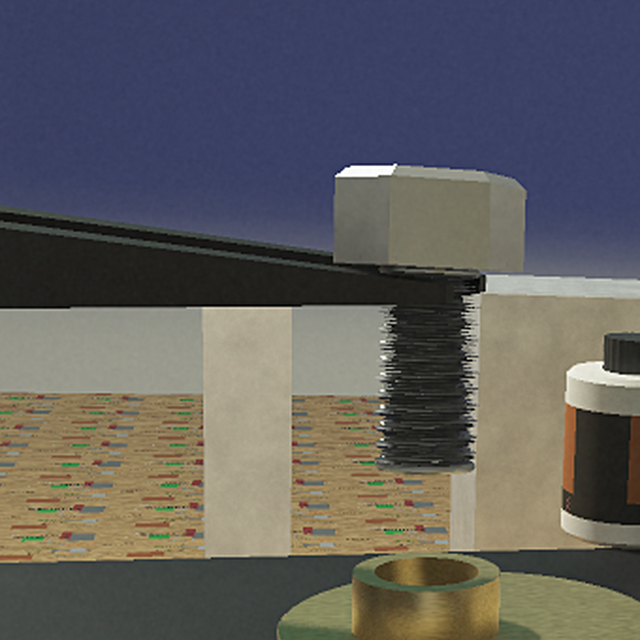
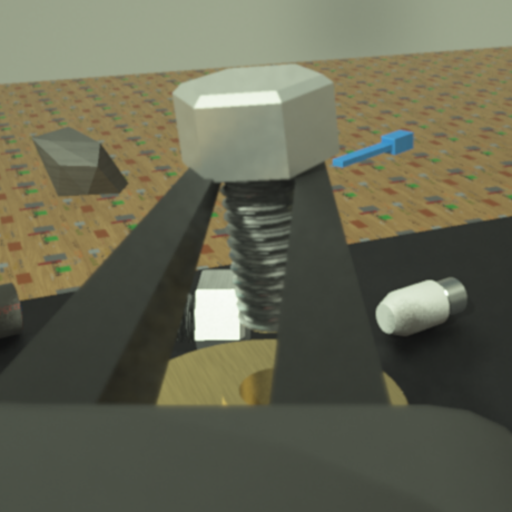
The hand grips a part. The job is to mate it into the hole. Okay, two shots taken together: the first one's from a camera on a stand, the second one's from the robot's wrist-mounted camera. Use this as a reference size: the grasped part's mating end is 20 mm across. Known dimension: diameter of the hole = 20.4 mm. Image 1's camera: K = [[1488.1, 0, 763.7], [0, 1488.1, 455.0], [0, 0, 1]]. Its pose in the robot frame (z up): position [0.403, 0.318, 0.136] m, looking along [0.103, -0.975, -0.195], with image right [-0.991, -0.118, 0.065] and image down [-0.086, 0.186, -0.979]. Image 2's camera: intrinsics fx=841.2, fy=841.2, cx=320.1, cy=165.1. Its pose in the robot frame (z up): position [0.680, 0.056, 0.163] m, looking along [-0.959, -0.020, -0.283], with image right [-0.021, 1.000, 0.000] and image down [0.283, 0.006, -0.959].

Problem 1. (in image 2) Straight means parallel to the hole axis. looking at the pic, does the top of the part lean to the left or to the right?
left
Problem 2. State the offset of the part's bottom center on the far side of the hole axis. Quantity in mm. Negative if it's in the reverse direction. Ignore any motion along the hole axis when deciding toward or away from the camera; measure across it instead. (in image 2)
-0.8
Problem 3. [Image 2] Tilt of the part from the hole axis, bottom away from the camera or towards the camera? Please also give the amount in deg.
1.2 degrees away
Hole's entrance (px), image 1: (427, 571)
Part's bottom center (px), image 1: (425, 469)
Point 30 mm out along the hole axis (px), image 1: (430, 422)
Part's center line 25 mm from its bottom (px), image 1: (428, 341)
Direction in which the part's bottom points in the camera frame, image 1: [-0.05, 0.99, 0.10]
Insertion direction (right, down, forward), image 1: [-0.06, 0.98, 0.19]
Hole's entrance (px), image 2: (280, 388)
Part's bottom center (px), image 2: (278, 313)
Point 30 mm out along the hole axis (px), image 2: (278, 276)
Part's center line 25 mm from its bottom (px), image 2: (267, 216)
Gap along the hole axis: 20.6 mm
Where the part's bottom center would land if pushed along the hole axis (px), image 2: (279, 390)
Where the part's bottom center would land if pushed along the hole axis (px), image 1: (423, 570)
